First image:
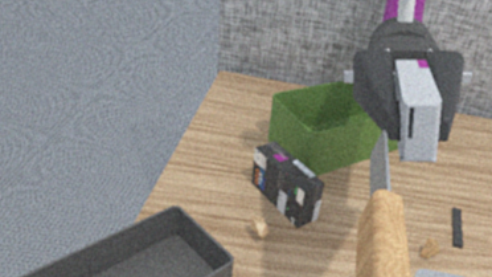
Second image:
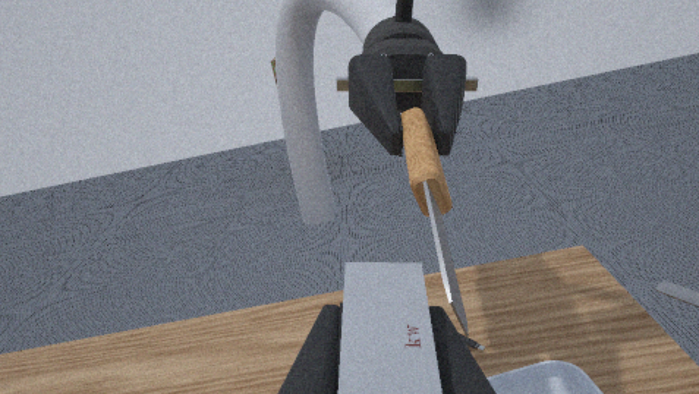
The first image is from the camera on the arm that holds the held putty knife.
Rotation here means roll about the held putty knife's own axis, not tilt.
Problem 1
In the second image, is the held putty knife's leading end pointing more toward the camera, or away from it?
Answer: toward

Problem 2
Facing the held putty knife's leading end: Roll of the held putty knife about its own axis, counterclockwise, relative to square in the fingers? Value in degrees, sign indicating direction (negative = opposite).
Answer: 24

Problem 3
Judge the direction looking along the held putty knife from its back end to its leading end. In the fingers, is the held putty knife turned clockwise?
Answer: yes

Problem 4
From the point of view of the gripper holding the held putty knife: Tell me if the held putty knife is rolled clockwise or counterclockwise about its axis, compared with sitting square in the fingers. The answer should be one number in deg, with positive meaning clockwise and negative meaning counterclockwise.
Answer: 24

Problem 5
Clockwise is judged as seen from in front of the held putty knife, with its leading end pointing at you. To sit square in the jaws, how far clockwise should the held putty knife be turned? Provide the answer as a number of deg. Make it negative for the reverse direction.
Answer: 24
